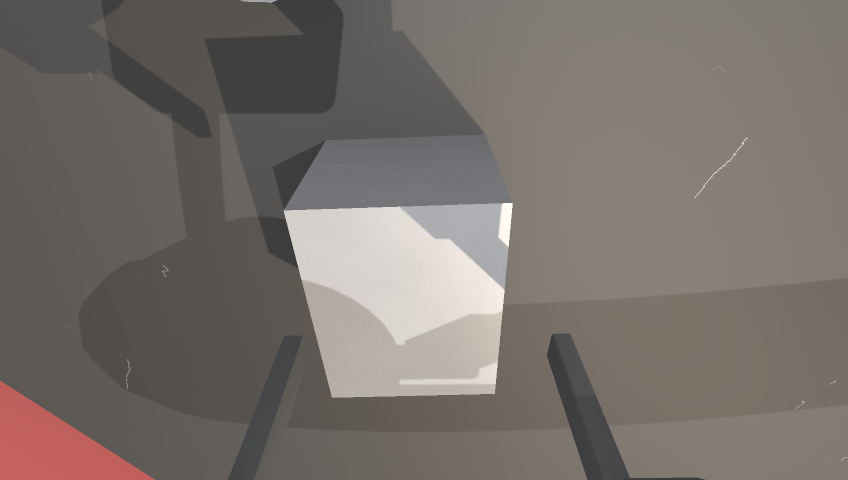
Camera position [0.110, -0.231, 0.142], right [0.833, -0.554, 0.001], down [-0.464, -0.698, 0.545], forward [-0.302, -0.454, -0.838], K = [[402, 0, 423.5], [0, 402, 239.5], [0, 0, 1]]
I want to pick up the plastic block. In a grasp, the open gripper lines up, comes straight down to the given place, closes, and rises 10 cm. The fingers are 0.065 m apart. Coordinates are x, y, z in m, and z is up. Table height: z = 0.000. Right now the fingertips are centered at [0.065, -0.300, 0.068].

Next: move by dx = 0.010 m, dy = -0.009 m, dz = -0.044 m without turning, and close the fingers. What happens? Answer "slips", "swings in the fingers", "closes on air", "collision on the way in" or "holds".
collision on the way in
